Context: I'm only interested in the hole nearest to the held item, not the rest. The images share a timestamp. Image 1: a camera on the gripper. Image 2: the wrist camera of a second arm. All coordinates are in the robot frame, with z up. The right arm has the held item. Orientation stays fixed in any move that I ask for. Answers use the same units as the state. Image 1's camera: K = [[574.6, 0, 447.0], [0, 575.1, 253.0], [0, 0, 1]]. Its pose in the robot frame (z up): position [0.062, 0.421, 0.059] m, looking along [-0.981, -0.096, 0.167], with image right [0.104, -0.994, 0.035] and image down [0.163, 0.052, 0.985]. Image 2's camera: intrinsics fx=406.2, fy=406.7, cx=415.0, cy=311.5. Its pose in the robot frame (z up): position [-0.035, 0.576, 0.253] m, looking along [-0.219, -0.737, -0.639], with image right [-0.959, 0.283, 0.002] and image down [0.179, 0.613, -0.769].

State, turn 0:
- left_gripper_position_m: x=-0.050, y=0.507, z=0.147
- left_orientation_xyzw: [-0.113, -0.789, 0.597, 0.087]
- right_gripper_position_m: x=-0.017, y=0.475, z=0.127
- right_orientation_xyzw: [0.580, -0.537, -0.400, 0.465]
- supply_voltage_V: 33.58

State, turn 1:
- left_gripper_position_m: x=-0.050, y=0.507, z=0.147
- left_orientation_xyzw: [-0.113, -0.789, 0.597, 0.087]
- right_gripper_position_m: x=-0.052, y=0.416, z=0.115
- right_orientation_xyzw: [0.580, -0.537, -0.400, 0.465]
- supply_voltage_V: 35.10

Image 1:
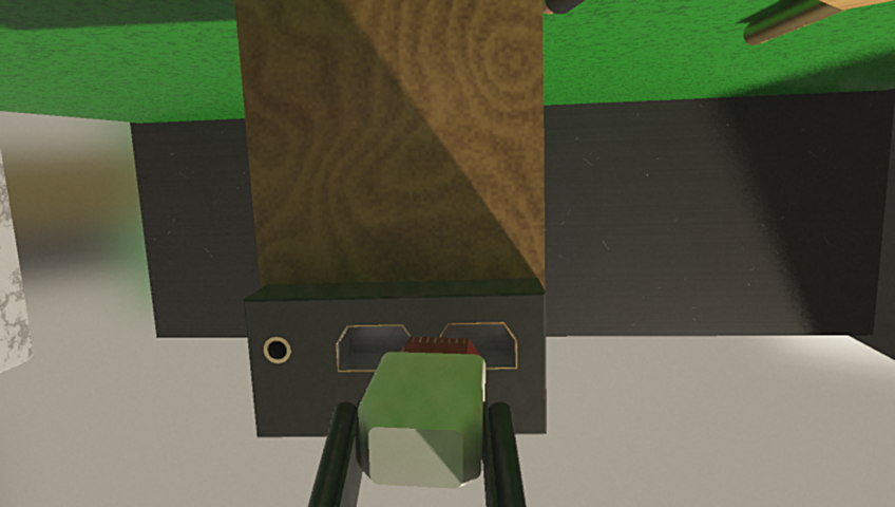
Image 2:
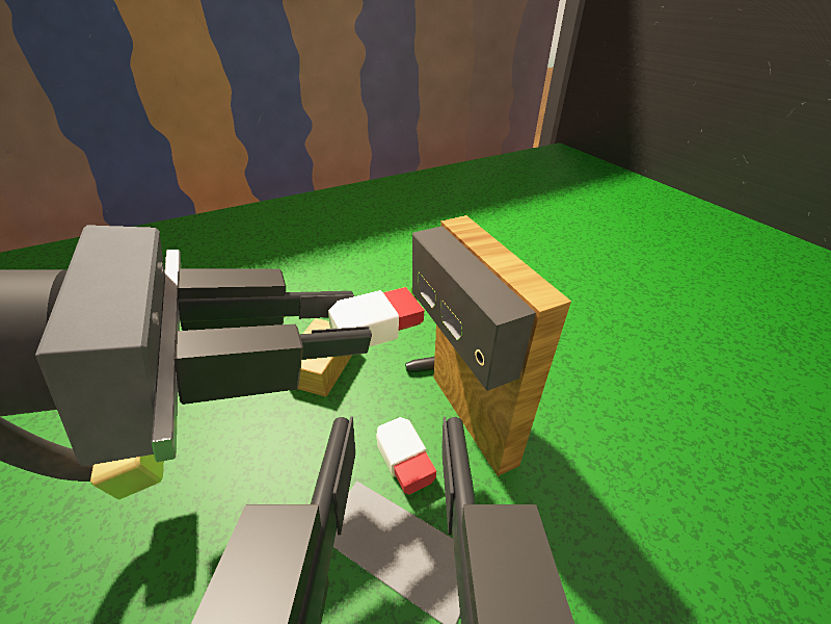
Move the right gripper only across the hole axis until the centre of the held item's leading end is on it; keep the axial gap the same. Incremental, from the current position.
x=0.001, y=-0.010, z=0.001
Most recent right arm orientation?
[0.580, -0.537, -0.400, 0.465]
